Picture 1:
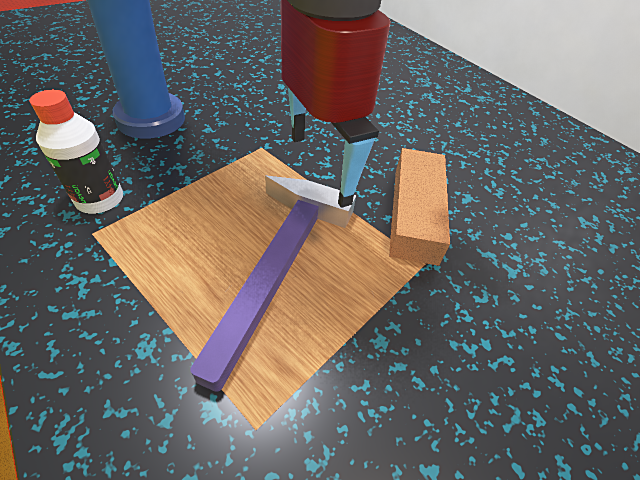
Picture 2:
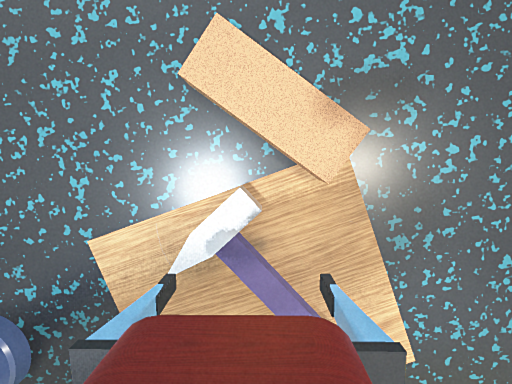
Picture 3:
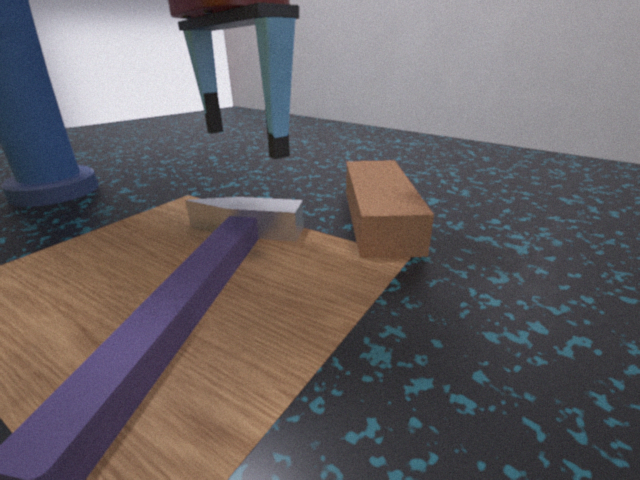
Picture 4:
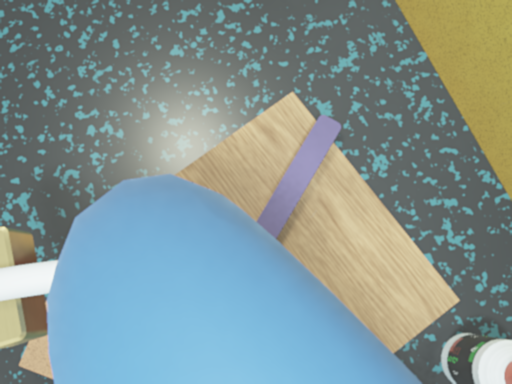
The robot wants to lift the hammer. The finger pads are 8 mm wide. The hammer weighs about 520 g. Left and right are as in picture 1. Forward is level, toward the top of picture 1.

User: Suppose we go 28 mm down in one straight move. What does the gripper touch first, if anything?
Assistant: Nothing
